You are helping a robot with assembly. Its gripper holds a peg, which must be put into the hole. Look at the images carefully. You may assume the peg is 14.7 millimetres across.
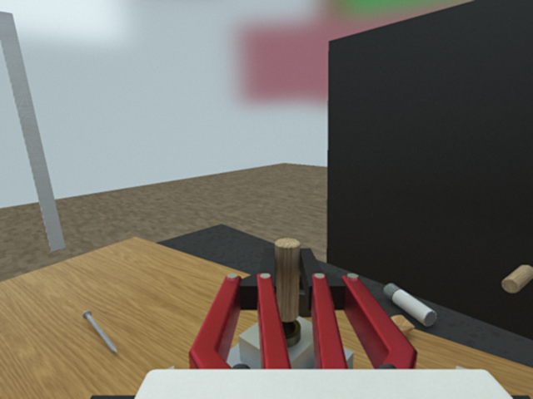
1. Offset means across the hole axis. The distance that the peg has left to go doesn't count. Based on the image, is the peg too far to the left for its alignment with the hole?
No
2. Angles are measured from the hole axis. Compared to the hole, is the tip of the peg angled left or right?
Left.
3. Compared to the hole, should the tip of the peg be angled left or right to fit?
Right.
